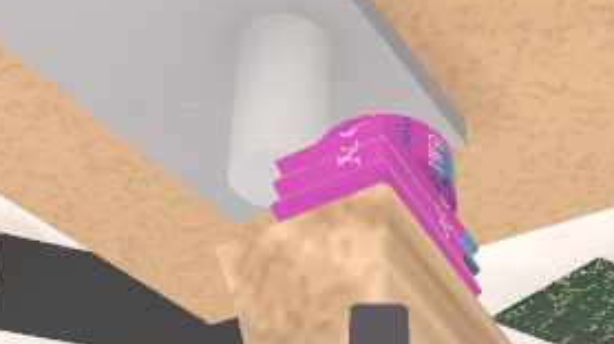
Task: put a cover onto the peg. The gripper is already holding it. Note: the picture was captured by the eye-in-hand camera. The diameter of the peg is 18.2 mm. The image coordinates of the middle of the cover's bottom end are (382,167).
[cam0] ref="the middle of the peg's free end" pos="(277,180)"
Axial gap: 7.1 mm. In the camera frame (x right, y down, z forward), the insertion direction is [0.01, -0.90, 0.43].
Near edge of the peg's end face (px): (275,150)
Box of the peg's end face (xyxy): [227, 150, 326, 208]
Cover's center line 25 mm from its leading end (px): (381,284)
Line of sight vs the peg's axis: 54.3°
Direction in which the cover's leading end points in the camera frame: [0.01, -0.83, 0.56]
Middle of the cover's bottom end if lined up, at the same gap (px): (274,212)
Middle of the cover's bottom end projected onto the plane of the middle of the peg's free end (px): (383,134)
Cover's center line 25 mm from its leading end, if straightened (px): (382,297)

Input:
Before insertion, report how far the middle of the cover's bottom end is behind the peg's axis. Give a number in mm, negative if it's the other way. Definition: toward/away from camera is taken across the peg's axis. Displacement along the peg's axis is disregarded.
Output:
-15

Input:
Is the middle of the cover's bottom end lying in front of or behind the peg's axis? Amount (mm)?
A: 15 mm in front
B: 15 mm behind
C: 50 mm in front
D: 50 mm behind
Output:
A

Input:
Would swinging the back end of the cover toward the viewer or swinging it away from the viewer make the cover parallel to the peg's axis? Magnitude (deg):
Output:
Away, 8.5°

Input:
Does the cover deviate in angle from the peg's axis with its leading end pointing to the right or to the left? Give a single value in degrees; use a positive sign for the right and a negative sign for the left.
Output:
0.9

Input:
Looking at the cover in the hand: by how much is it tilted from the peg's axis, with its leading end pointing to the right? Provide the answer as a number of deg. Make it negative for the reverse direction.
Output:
0.9
